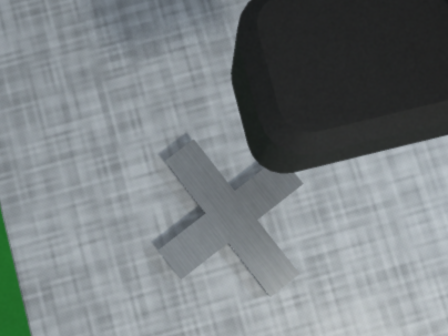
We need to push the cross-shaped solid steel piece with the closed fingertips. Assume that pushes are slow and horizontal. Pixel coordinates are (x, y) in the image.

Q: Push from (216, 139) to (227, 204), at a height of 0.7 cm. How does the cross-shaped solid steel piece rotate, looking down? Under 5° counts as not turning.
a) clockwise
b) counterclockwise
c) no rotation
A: b
